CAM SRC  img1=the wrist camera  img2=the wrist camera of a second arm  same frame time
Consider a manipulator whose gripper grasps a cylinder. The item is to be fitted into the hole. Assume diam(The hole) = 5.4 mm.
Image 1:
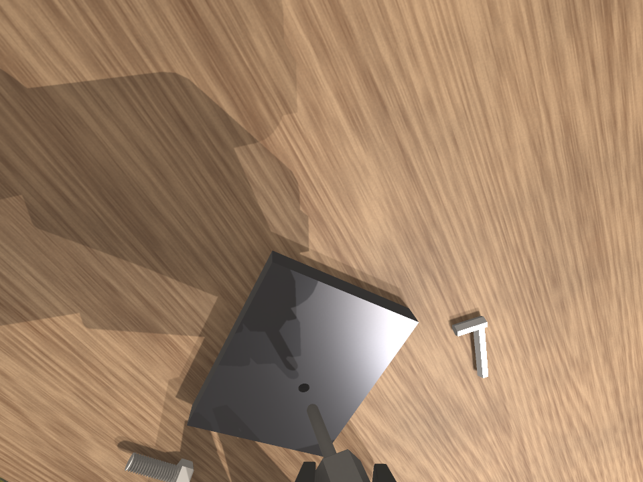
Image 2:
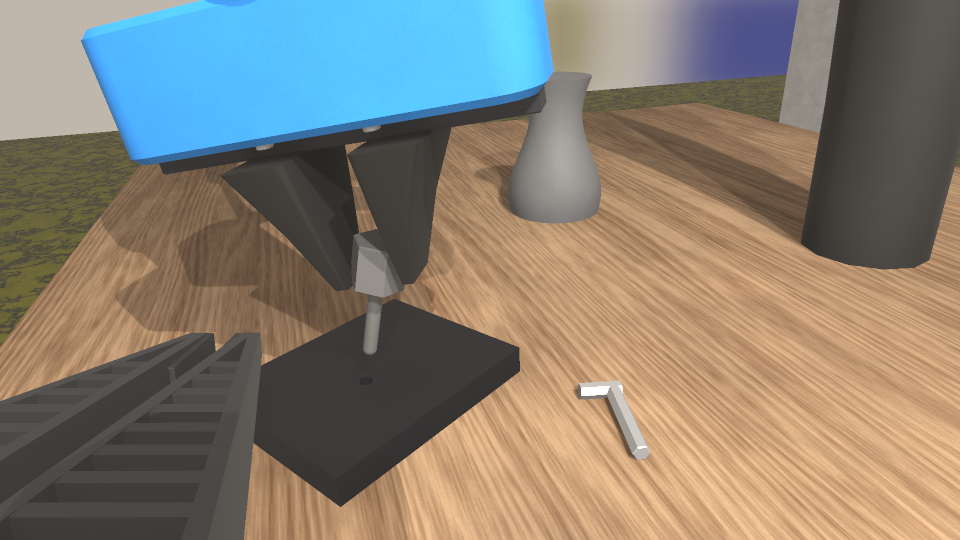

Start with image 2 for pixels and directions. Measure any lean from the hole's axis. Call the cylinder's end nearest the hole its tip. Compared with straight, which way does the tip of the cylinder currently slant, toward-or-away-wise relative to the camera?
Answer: Away from the camera
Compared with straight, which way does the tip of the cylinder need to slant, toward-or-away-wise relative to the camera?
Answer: Toward the camera
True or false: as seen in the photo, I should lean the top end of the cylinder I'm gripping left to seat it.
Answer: True
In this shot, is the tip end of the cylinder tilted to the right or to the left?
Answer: It's tilted to the left.
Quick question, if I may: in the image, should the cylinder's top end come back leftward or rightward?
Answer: It should come back 11° leftward.
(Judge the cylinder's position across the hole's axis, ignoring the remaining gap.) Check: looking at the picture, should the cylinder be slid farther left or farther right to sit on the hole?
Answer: Farther left
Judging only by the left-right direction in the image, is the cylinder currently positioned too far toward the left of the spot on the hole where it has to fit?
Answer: No
